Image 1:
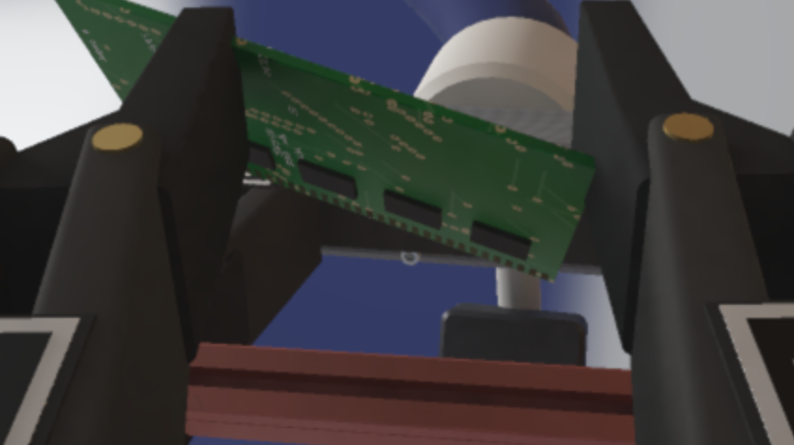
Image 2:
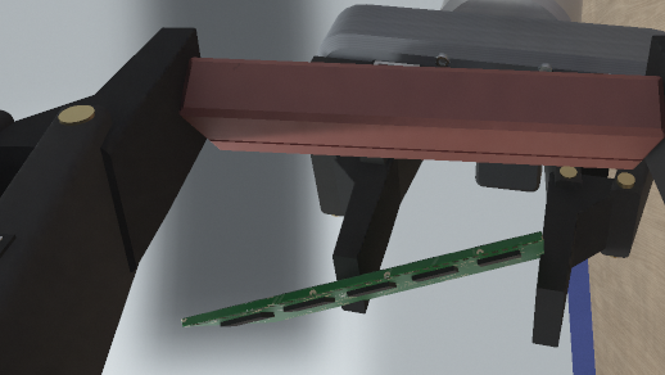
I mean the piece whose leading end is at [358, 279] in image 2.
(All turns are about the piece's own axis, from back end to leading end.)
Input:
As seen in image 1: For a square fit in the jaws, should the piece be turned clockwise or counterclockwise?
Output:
counterclockwise

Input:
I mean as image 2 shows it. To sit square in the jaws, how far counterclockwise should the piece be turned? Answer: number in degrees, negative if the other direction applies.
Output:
-21

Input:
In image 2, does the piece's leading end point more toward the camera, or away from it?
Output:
toward

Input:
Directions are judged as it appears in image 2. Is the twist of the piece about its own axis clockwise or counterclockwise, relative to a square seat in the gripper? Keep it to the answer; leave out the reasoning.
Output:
counterclockwise
